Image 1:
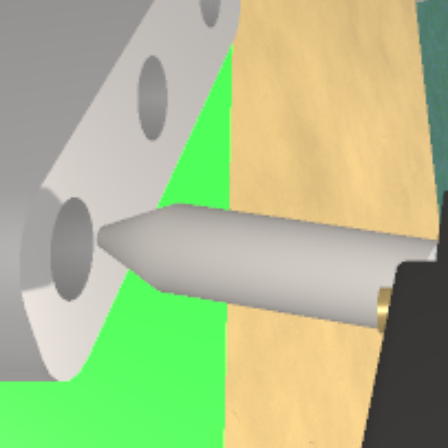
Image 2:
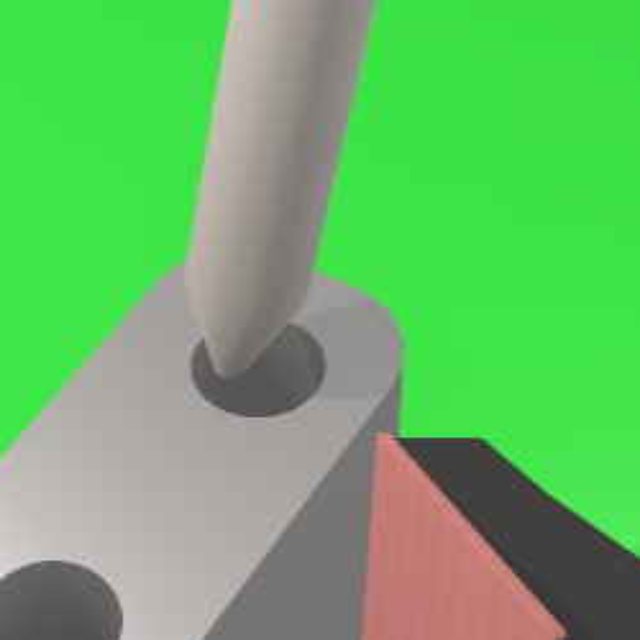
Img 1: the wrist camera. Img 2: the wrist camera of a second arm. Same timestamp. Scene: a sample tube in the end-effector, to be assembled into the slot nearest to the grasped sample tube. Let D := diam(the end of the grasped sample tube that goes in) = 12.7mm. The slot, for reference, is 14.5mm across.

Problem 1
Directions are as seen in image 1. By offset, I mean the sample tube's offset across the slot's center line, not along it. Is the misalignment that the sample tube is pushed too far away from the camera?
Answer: Yes

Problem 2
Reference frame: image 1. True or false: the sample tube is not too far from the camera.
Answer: False

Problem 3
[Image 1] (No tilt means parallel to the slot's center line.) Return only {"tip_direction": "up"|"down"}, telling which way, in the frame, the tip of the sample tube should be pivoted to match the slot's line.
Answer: {"tip_direction": "down"}

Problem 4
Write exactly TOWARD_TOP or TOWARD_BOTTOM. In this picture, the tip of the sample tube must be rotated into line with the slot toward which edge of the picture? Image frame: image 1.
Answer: TOWARD_BOTTOM

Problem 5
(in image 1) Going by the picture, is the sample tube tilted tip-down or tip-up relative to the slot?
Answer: tip-up

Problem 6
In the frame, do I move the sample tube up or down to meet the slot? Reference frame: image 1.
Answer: down

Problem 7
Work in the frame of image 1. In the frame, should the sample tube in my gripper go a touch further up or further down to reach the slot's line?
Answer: down

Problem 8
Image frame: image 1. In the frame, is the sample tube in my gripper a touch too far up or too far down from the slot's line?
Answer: up

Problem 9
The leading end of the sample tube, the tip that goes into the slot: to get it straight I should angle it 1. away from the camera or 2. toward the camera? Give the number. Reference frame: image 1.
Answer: 2

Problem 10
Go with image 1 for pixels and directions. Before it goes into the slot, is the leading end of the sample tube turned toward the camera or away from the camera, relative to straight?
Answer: away
